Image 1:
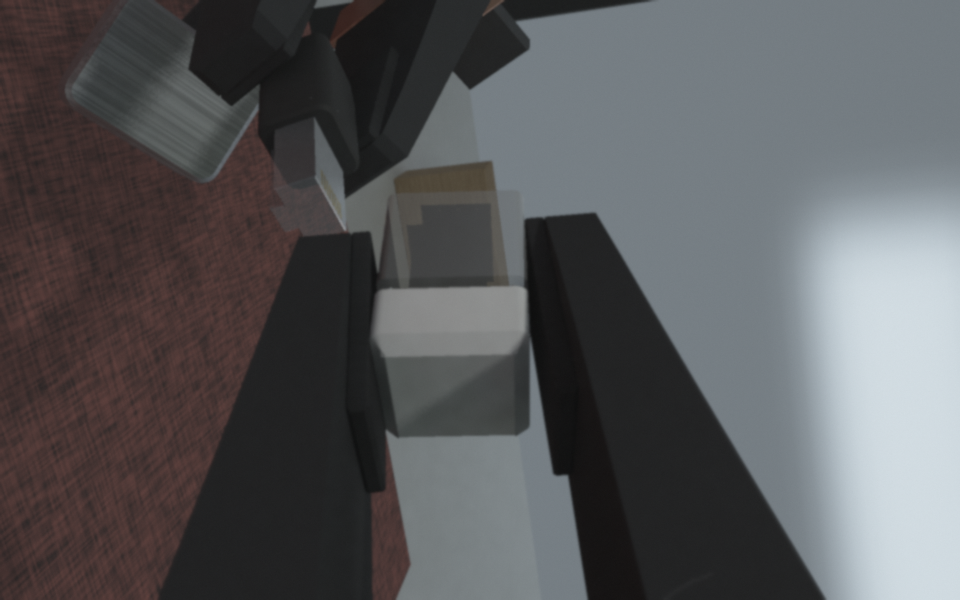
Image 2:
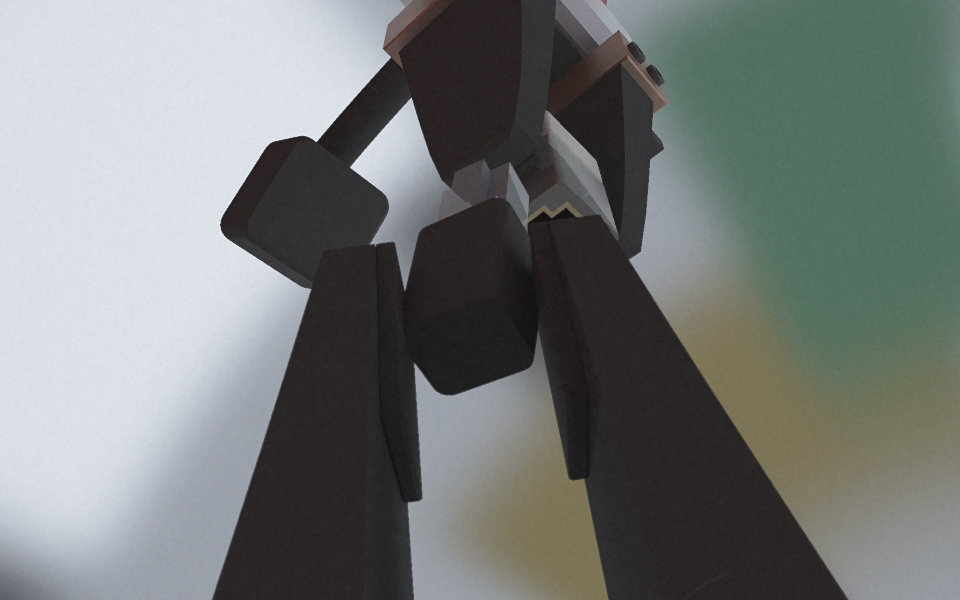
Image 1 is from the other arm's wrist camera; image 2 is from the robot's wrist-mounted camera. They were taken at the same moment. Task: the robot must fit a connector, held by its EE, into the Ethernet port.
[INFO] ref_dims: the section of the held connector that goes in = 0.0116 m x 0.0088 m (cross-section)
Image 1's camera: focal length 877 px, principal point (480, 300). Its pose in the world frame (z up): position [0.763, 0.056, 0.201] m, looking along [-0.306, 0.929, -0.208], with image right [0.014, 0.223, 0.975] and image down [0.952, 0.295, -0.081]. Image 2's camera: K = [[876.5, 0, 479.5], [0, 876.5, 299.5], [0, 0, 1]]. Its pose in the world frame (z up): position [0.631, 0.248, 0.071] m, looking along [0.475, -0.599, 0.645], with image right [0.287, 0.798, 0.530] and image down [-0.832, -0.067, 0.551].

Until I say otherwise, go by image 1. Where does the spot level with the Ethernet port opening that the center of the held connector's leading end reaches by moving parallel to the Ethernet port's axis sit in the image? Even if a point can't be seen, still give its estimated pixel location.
(298, 266)
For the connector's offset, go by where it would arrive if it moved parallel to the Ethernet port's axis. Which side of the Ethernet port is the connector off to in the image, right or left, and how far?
Left, 21 mm
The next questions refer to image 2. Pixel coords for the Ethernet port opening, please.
(552, 238)
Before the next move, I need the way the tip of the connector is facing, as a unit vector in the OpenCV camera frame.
[0.07, -0.60, 0.80]
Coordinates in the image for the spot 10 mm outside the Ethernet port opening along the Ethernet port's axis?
(559, 274)
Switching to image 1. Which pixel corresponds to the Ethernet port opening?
(458, 245)
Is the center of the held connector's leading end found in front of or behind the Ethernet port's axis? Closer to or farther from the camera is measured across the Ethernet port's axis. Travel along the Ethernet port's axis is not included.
behind
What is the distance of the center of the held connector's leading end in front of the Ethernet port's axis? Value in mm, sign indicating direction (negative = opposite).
-8
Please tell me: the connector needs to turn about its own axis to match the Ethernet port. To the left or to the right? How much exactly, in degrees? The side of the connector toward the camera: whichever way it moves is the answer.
right, 14 deg
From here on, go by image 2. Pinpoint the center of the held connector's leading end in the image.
(486, 193)
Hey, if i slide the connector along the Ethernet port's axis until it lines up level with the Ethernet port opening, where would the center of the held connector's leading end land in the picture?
(481, 151)
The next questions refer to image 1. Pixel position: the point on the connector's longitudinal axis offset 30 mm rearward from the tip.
(308, 97)
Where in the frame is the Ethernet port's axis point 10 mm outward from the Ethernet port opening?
(460, 199)
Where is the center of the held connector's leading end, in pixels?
(311, 211)
